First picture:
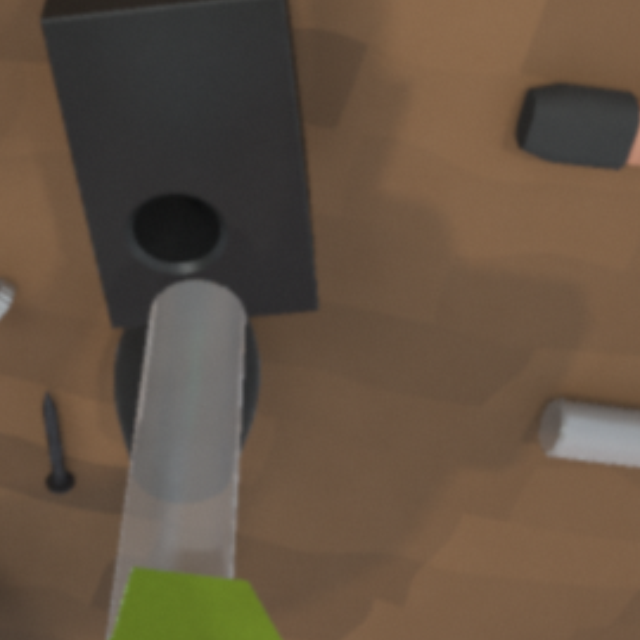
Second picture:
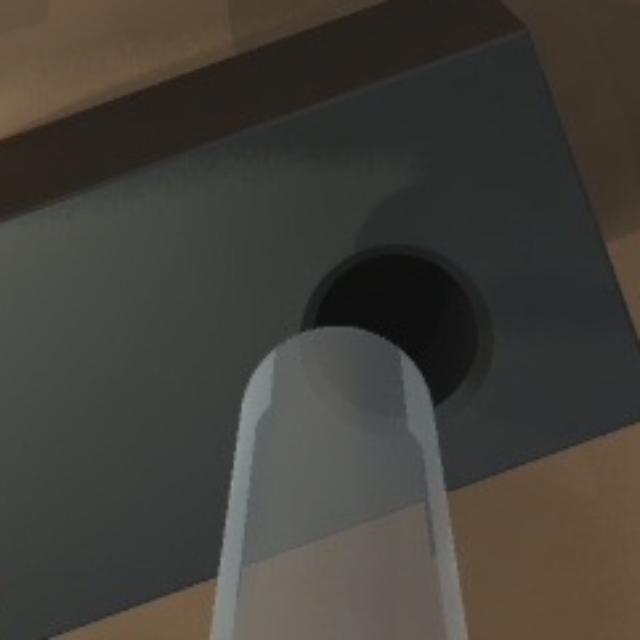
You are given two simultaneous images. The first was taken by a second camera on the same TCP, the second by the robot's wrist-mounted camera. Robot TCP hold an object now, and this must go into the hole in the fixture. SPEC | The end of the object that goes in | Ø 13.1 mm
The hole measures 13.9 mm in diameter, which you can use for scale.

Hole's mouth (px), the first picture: (176, 234)
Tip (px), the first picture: (198, 312)
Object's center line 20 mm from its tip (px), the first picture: (189, 413)
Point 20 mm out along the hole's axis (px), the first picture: (170, 319)
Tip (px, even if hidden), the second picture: (337, 414)
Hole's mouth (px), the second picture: (396, 340)
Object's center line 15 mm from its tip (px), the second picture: (337, 520)
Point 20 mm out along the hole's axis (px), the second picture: (413, 435)
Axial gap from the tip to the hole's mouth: 23.5 mm
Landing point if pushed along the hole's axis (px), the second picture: (331, 305)
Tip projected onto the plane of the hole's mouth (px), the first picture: (202, 210)
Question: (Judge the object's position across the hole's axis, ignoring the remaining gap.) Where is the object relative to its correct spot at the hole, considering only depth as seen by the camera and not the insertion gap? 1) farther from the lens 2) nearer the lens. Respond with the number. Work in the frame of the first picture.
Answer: 2
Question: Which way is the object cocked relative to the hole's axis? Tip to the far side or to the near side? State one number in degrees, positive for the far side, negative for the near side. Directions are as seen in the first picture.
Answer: 1
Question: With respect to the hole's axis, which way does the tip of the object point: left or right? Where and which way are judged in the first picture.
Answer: Right
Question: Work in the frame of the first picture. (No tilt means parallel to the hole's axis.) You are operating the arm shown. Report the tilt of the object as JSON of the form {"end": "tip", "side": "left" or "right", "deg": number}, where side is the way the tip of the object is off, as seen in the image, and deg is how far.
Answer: {"end": "tip", "side": "right", "deg": 2}
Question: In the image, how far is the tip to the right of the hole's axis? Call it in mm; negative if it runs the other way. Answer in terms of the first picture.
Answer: 3.8
